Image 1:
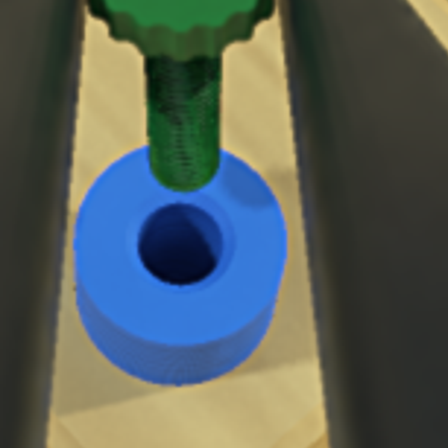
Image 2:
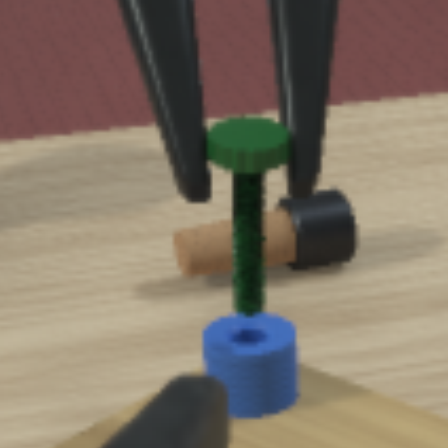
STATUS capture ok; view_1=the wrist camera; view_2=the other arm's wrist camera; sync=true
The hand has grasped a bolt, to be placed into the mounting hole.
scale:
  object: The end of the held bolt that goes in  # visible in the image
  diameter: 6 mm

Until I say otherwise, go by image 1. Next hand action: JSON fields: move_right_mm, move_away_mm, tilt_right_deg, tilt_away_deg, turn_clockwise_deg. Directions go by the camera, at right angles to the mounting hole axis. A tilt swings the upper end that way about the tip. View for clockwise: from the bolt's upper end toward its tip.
{"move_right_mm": 0.3, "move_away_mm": -4.3, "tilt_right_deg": 3, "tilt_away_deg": -5, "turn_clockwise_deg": 0}
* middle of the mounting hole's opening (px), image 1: (180, 240)
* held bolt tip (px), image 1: (184, 161)
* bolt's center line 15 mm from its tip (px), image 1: (183, 77)
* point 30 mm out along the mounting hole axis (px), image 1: (193, 110)
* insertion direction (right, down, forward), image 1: [-0.02, 0.44, 0.90]
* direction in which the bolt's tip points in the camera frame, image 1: [0.02, 0.52, 0.85]
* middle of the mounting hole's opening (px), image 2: (249, 333)
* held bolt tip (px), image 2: (249, 308)
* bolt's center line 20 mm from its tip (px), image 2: (248, 213)
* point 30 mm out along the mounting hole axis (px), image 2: (240, 186)
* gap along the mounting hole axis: 7.4 mm
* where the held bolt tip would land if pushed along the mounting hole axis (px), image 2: (251, 343)
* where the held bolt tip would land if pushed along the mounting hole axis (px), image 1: (181, 191)
